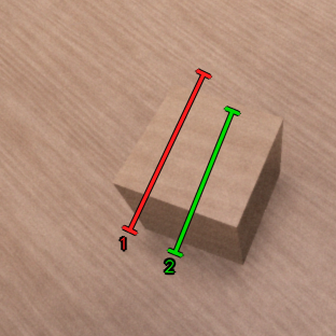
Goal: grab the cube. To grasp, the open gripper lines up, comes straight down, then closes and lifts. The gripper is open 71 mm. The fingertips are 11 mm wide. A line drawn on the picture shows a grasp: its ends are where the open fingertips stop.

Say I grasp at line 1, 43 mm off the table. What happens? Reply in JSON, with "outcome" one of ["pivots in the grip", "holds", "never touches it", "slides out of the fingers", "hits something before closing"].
{"outcome": "holds"}
